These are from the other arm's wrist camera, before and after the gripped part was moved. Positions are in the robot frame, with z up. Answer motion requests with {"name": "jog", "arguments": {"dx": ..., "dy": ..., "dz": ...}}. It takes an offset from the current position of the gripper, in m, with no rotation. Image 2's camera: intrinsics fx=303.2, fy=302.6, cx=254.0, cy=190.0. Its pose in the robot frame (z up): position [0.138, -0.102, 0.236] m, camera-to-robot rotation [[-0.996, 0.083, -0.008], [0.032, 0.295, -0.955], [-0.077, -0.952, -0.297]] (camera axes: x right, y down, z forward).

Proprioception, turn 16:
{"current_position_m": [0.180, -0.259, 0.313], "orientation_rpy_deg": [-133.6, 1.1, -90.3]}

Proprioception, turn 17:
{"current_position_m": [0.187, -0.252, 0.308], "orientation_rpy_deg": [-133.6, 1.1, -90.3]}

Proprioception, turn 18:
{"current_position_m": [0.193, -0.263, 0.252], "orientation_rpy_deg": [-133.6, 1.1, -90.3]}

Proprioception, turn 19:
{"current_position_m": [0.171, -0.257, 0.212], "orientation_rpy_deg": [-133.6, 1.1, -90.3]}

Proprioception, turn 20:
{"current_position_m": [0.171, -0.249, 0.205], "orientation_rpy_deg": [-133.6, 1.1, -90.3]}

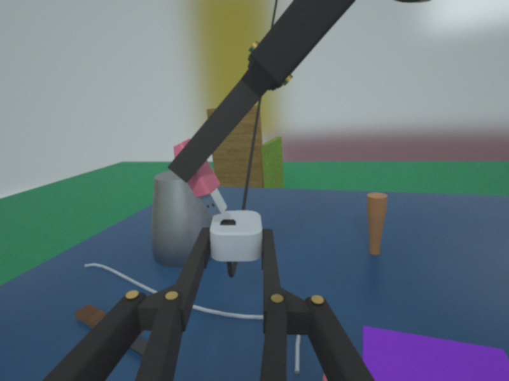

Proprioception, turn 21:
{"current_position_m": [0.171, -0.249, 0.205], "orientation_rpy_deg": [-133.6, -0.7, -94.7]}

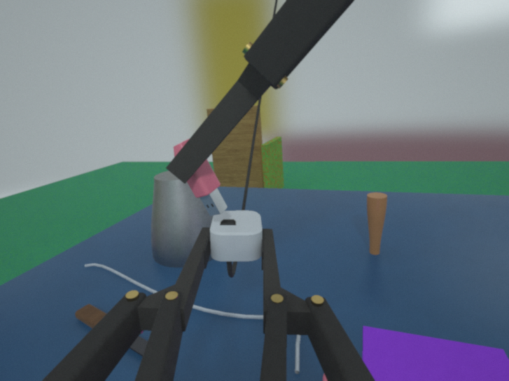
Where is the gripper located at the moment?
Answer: [0.171, -0.249, 0.205]
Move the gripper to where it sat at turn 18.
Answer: {"name": "jog", "arguments": {"dx": 0.022, "dy": -0.014, "dz": 0.047}}
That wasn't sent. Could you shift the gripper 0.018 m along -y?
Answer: {"name": "jog", "arguments": {"dx": 0.000, "dy": -0.018, "dz": 0.000}}
